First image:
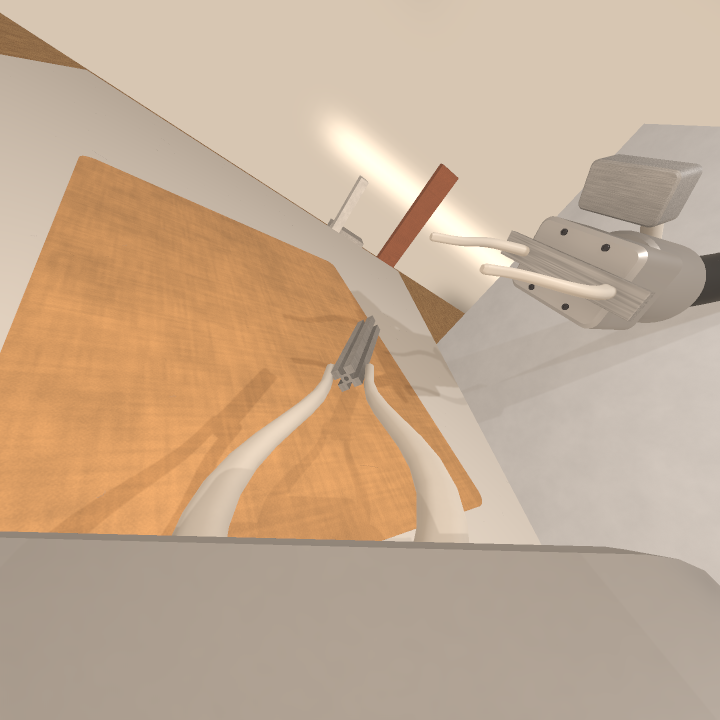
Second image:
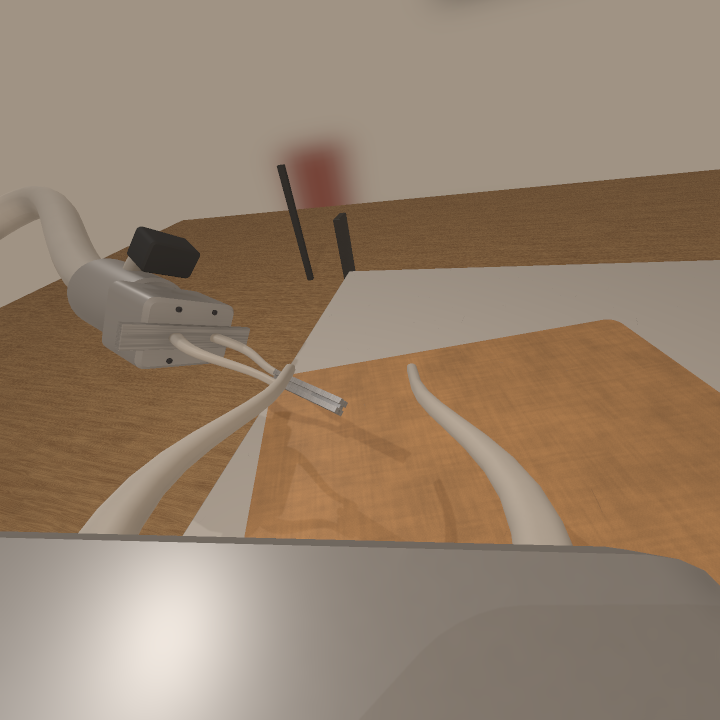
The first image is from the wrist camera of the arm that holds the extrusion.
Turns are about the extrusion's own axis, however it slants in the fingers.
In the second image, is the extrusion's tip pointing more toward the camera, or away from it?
Toward
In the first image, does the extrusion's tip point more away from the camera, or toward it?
Away
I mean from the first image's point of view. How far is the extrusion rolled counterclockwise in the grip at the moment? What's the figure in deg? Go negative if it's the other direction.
27
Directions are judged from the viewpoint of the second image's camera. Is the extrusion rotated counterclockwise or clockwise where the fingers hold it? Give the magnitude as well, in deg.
27° clockwise
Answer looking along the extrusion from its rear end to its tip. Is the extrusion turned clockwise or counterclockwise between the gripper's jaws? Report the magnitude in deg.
27° counterclockwise
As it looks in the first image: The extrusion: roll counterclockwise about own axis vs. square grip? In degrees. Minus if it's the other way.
27
